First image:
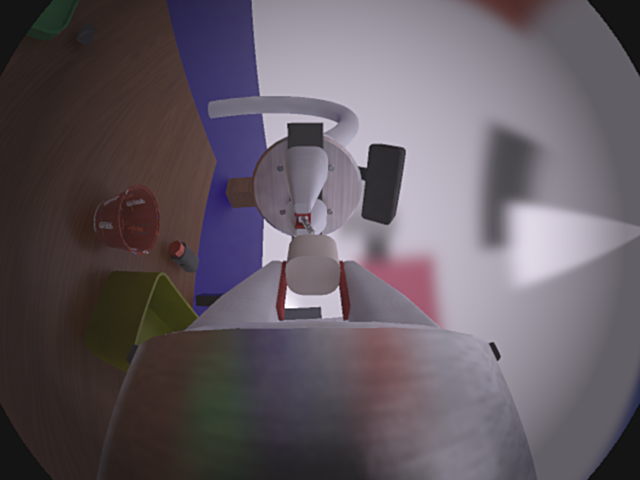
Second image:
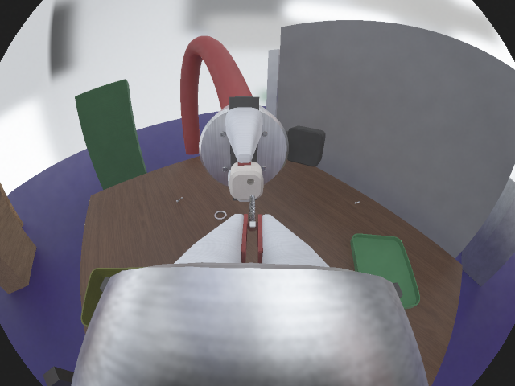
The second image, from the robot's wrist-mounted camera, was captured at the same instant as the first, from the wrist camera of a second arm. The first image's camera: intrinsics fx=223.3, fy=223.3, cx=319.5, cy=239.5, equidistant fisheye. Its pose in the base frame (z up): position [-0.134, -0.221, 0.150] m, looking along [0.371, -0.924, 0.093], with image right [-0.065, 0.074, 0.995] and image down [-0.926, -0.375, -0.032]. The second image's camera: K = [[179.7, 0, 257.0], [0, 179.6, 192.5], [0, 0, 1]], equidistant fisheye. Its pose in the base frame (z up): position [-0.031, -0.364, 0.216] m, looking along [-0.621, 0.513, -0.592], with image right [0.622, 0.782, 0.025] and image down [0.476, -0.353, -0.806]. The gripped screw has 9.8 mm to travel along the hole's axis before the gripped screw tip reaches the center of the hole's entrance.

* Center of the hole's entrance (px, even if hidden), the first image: (322, 247)
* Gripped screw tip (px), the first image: (313, 234)
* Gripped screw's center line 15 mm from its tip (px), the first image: (304, 220)
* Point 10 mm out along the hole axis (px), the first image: (321, 235)
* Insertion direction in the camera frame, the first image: [0.03, 0.55, -0.83]
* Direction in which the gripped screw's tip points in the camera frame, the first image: [0.32, 0.49, -0.81]
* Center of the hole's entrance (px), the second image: (250, 181)
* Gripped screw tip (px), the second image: (252, 196)
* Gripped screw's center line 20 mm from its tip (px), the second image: (252, 228)
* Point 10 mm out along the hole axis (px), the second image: (251, 190)
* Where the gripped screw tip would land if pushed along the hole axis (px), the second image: (251, 187)
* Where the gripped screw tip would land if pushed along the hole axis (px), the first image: (313, 246)

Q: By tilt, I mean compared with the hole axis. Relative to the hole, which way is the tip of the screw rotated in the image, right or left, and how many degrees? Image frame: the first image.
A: Right, 17 degrees

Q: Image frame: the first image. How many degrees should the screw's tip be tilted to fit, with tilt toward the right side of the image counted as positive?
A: -17°

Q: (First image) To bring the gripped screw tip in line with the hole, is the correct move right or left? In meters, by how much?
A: Right, 0.0039 m

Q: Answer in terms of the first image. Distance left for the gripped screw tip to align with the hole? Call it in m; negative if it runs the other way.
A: -0.0039

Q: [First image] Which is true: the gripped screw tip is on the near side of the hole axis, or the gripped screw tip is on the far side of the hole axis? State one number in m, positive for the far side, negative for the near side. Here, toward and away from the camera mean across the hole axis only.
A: -0.0007

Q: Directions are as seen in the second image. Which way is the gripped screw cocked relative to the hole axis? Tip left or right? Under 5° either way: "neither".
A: neither

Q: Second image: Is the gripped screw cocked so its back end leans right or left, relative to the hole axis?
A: Left
